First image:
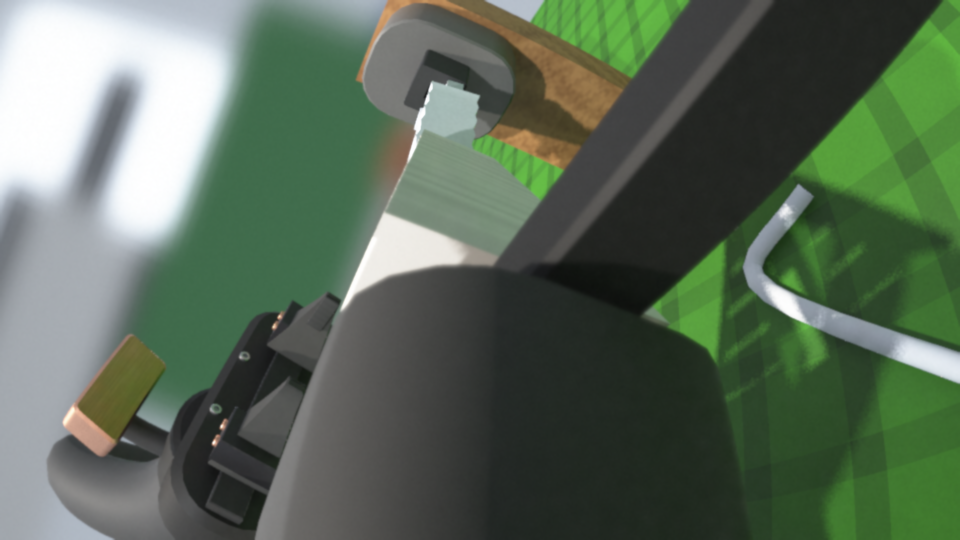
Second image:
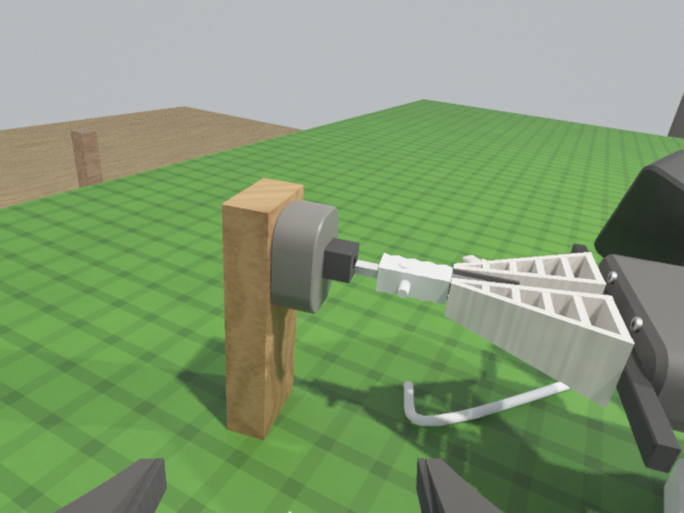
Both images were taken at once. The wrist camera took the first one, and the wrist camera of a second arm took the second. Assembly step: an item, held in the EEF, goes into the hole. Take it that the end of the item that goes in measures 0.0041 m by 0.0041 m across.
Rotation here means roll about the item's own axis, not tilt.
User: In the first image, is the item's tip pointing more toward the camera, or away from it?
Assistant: away
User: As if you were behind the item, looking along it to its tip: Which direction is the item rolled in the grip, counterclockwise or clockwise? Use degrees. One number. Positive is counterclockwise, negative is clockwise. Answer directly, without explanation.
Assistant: +8
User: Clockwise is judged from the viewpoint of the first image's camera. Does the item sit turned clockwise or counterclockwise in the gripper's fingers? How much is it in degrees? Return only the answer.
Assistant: 8° counterclockwise
